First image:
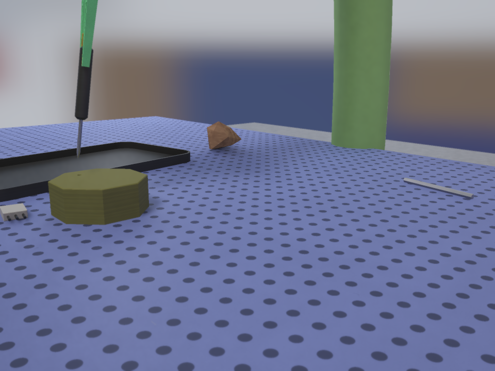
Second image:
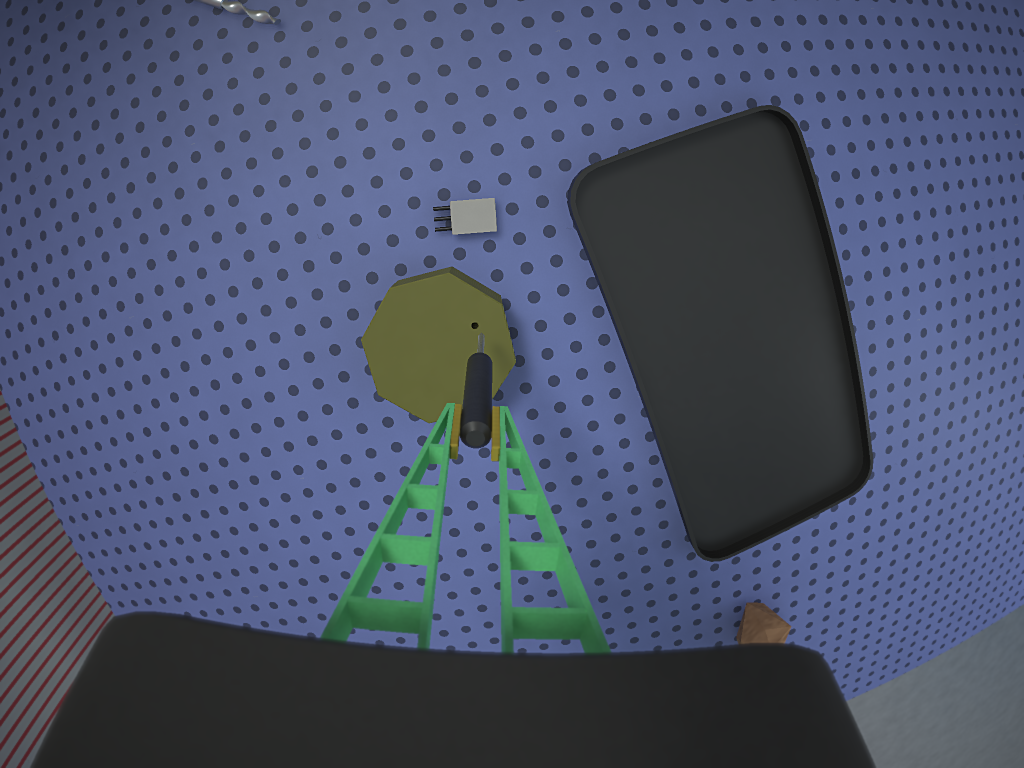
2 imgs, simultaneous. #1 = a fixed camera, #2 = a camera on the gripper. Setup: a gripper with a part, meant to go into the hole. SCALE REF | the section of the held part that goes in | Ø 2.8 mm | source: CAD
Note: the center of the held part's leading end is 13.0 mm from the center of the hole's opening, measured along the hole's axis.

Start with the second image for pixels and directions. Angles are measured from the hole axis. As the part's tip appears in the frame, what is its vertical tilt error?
Tip tilted up

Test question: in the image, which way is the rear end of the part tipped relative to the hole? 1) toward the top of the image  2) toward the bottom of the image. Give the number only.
2

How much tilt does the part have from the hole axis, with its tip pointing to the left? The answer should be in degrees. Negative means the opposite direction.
-1

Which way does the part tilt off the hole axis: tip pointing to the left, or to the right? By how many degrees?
right, 1°

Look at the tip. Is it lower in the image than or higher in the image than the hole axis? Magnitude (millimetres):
lower, 0.4 mm
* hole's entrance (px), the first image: [79, 174]
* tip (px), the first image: [77, 157]
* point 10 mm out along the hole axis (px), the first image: [78, 162]
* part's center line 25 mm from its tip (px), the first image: [80, 126]
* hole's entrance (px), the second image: [474, 325]
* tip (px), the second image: [481, 332]
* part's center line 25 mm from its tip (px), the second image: [480, 356]
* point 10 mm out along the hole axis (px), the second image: [474, 330]
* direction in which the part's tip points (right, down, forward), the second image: [-0.03, -0.44, 0.90]
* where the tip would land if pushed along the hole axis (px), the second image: [481, 326]
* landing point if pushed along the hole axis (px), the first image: [79, 174]
